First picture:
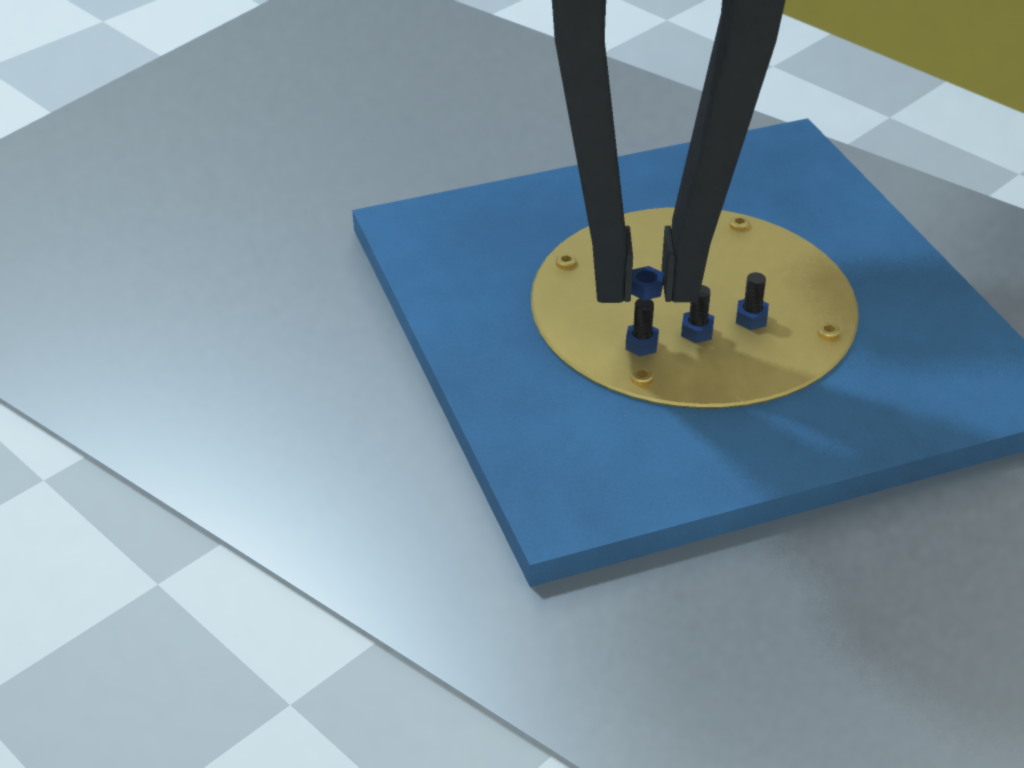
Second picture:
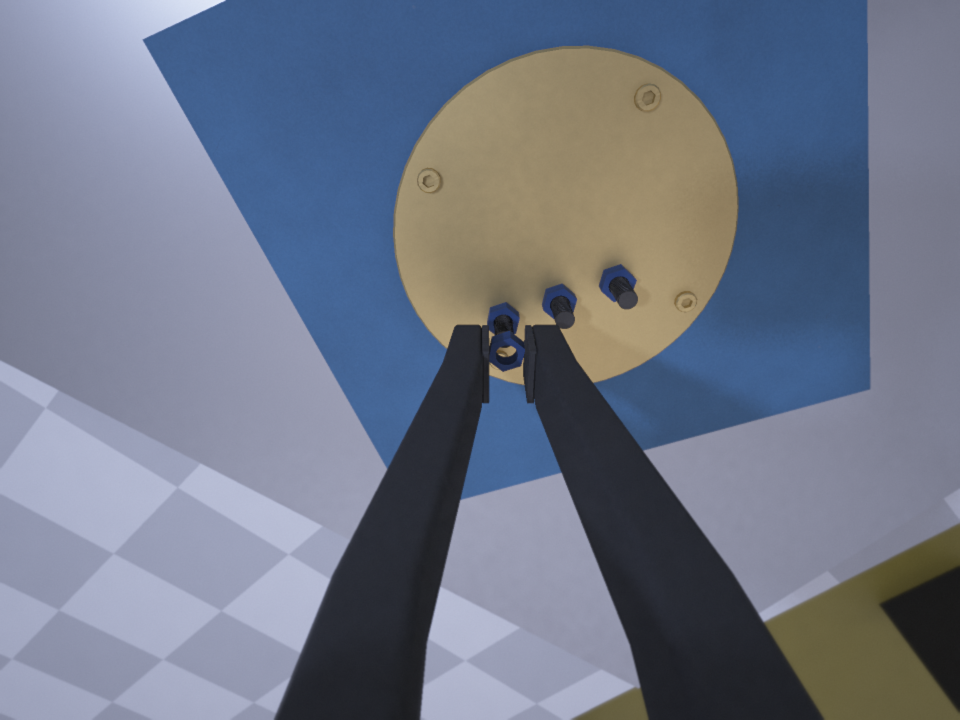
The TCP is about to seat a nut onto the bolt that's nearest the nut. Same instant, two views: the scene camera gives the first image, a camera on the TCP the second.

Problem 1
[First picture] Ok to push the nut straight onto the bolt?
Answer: Yes. It's lined up and straight, so guide it straight on.
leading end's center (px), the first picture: (645, 290)
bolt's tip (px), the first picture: (644, 303)
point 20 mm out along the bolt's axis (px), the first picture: (648, 249)
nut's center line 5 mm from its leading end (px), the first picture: (646, 276)
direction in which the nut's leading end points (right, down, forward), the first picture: [0.00, 0.76, 0.65]
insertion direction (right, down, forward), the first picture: [0.00, 0.76, 0.65]
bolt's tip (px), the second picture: (504, 339)
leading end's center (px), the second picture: (505, 347)
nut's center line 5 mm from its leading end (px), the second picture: (506, 355)
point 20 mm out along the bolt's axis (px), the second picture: (507, 373)
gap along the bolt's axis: 4.8 mm
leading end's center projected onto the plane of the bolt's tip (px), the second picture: (505, 339)
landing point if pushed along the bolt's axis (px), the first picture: (645, 303)
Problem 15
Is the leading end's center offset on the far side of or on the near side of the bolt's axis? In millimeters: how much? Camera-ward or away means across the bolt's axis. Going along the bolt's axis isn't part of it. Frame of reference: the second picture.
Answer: 0.0 mm
